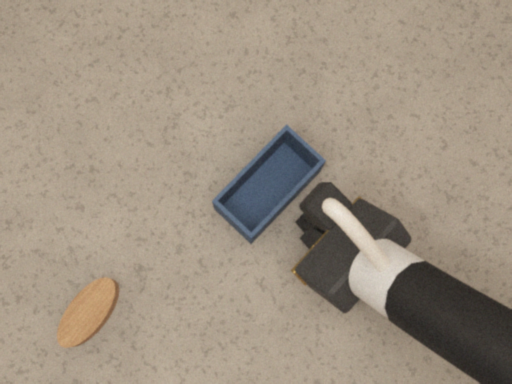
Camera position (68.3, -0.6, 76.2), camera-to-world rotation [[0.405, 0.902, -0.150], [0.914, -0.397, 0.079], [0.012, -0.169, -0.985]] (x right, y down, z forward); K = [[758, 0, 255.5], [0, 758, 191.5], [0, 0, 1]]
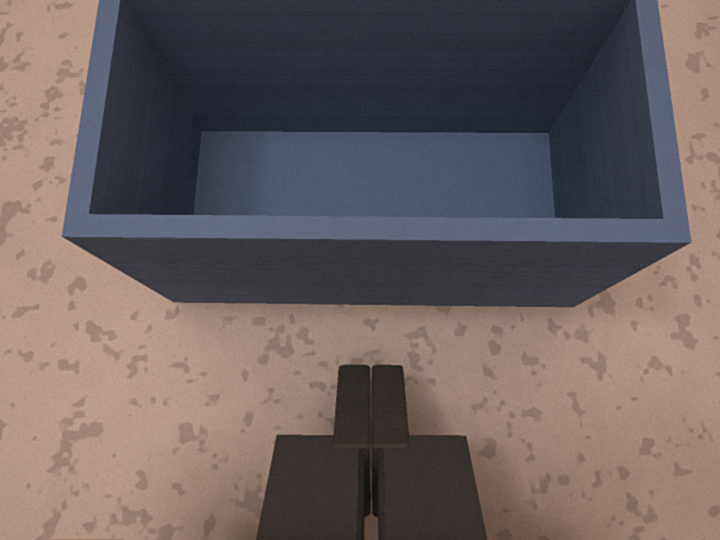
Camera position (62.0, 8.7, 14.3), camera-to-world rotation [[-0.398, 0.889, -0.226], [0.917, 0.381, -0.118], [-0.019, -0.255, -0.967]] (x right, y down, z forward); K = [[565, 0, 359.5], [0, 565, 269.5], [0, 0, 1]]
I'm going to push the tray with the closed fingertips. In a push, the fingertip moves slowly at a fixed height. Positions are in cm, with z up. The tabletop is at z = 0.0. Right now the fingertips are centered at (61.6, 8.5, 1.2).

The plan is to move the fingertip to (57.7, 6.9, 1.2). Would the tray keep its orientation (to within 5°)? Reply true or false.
true

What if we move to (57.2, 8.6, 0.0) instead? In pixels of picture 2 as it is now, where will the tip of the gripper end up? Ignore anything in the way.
(437, 245)

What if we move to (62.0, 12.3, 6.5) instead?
(629, 531)

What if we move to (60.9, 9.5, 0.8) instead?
(418, 386)

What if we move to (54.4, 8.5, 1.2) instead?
(481, 133)
